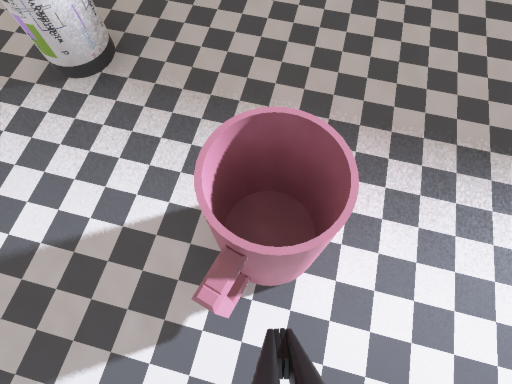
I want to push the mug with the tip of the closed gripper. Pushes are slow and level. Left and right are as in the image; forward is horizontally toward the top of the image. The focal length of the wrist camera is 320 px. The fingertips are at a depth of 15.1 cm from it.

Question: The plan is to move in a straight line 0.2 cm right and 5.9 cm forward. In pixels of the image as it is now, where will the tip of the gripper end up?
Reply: (280, 218)

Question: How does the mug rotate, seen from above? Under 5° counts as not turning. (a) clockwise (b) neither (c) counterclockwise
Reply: c

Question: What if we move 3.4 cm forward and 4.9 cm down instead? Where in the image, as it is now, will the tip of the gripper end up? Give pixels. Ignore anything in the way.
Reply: (273, 278)

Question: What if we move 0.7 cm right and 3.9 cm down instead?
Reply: (287, 335)

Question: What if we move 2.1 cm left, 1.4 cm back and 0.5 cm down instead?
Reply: (233, 369)

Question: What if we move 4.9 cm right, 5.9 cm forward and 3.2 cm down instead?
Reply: (351, 234)
